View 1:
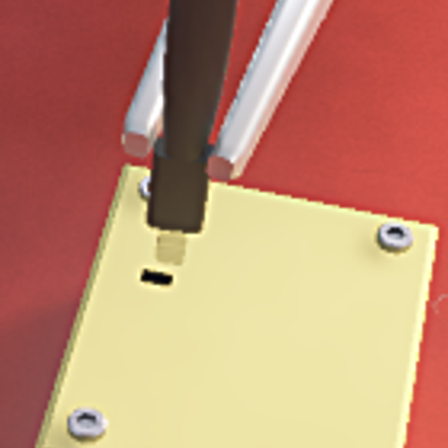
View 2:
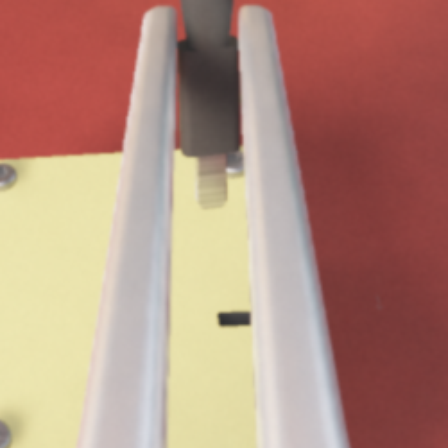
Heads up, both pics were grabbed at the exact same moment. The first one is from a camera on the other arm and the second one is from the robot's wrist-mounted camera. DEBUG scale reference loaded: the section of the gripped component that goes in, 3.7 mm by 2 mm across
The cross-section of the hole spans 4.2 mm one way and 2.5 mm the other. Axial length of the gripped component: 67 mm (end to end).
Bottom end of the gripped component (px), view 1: (169, 259)
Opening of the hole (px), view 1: (156, 278)
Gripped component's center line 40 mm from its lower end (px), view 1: (197, 49)
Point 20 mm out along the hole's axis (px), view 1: (171, 168)
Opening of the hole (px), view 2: (234, 318)
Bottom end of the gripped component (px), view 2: (211, 205)
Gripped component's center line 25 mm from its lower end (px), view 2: (207, 21)
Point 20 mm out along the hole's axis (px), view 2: (237, 195)
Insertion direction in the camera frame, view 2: [0.03, 0.84, 0.54]
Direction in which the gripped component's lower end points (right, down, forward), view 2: [0.05, 0.91, 0.41]
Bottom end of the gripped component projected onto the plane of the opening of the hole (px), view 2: (210, 274)
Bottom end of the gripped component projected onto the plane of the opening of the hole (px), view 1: (160, 322)

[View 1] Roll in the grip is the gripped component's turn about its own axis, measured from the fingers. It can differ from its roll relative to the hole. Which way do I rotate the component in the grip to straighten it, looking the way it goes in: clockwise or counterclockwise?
clockwise

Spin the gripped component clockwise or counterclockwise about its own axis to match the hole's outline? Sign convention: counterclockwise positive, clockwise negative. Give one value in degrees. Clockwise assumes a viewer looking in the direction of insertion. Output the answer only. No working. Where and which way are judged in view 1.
-5

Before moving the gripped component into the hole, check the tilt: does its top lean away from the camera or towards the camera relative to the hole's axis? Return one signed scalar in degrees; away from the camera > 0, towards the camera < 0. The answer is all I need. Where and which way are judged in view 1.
-9

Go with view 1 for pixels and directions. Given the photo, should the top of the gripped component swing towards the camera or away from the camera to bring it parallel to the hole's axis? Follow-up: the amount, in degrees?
Away, 9°

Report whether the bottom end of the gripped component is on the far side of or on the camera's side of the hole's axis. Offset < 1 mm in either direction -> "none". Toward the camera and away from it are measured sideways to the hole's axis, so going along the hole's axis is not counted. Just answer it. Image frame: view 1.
Camera's side

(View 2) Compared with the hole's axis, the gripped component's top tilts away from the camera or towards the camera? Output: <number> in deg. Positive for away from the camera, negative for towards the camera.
9

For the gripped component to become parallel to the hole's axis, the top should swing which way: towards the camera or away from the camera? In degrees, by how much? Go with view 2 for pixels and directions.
Towards, 9°

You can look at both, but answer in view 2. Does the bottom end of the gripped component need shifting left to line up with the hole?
No

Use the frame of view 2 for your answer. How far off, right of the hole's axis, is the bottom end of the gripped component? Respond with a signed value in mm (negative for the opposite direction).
-3.1

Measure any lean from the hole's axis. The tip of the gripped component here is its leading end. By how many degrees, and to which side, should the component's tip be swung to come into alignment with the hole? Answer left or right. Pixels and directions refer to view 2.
2 degrees, left

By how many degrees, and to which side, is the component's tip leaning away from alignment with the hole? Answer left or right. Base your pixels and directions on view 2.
2 degrees, right
